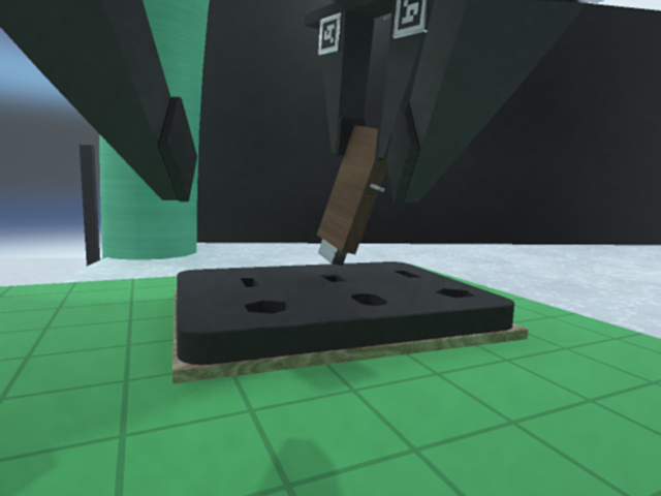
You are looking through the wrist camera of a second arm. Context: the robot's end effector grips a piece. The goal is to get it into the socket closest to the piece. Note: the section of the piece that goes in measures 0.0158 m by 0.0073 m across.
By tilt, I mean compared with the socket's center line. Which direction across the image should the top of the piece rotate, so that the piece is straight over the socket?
Left

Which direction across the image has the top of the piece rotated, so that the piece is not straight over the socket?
Right

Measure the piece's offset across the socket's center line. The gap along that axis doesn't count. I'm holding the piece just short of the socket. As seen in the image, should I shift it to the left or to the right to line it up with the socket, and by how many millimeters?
To the right, 2 mm

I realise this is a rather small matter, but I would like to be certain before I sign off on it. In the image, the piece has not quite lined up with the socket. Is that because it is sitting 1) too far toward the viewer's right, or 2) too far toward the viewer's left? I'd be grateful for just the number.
2

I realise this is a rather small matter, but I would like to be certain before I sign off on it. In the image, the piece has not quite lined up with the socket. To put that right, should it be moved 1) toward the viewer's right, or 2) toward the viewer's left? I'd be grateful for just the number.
1
